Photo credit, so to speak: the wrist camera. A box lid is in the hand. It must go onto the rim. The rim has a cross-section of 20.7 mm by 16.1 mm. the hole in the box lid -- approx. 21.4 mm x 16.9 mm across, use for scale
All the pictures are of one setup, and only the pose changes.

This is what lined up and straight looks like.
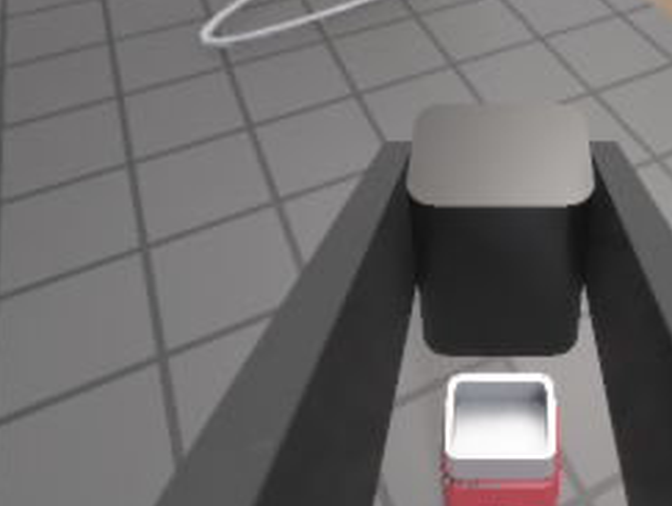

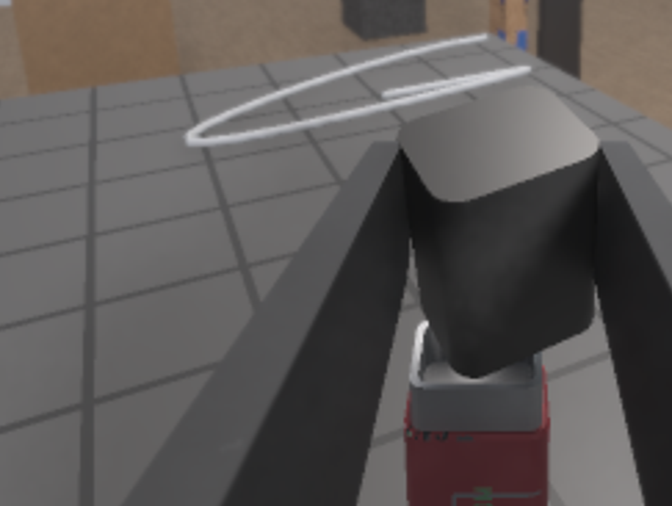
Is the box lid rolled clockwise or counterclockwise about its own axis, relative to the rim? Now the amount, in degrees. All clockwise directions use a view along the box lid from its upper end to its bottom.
26° counterclockwise
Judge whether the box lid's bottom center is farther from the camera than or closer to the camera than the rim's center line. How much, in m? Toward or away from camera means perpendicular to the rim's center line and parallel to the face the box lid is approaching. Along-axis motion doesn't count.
0.0006 m farther
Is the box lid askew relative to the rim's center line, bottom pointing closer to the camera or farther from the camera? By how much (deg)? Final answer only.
13° farther
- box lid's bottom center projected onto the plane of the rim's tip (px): (506, 348)

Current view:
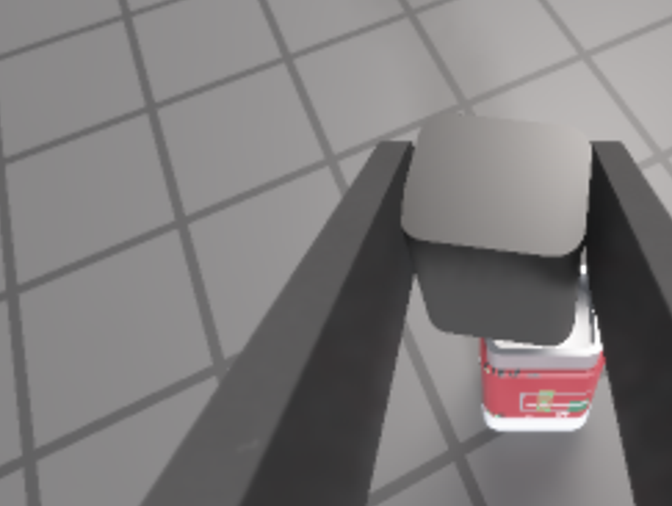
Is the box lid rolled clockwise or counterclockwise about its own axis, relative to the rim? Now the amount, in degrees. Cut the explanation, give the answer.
9° clockwise
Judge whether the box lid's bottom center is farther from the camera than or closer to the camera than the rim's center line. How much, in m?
0.0006 m closer
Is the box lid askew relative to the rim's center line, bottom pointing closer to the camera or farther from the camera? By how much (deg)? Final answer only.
0°
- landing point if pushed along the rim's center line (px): (505, 308)
